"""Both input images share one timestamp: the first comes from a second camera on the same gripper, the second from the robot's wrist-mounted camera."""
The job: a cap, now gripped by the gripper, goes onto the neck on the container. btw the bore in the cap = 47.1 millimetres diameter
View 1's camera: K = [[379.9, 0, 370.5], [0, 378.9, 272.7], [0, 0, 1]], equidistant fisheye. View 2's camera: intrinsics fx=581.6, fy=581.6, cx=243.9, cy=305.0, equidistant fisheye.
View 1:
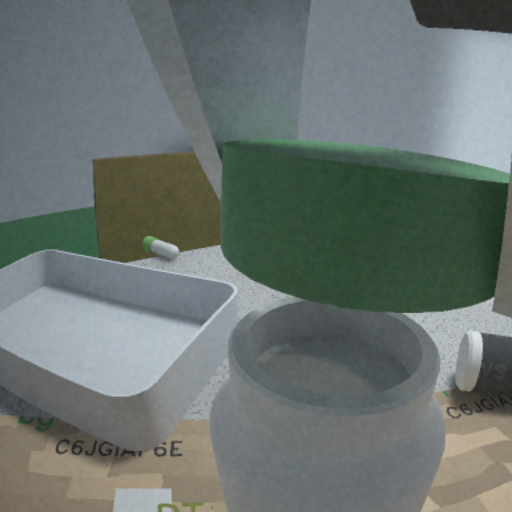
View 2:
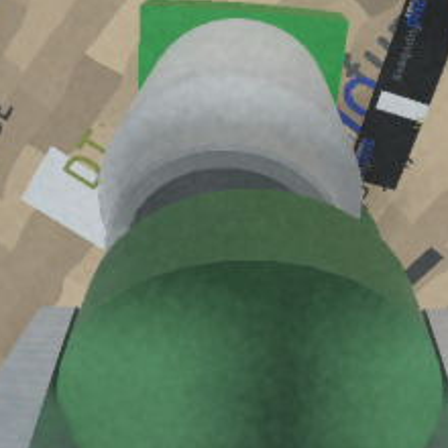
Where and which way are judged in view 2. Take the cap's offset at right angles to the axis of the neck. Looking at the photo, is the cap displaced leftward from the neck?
No
